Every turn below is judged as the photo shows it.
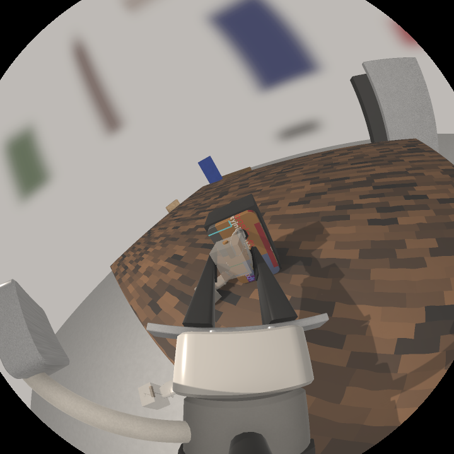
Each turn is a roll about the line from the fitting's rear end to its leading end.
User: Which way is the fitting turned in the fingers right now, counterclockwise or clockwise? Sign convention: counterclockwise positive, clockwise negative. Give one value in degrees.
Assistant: +25

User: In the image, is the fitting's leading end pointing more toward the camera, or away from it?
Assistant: away
